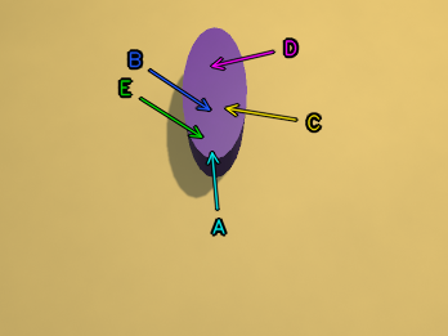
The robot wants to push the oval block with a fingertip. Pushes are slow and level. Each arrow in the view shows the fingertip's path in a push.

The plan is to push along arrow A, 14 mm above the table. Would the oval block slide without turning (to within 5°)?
Yes
